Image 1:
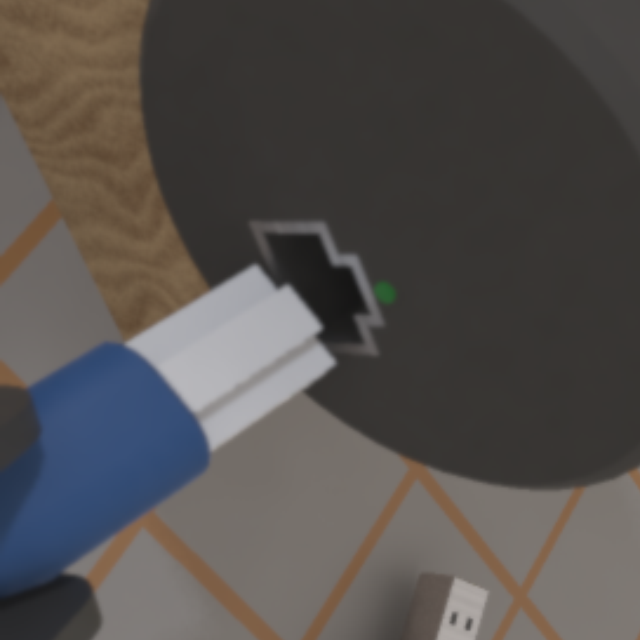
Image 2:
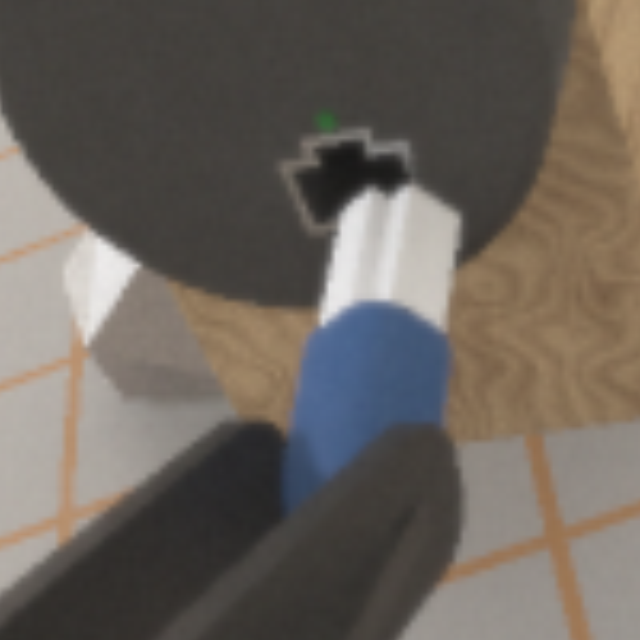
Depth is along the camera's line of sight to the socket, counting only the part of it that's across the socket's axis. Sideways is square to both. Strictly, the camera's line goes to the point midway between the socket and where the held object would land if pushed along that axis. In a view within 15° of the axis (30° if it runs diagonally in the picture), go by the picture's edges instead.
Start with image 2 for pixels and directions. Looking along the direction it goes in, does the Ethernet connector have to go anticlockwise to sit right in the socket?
No
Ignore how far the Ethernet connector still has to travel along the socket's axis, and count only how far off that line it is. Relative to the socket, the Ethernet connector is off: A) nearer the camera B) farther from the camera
B
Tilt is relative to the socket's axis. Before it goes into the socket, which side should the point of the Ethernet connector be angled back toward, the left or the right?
It should be angled back toward the right.
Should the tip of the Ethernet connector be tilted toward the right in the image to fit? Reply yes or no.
yes
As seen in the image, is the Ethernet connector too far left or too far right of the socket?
Too far right
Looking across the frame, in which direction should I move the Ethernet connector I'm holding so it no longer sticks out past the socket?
To the left.
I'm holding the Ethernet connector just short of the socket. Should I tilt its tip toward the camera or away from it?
Away from the camera.
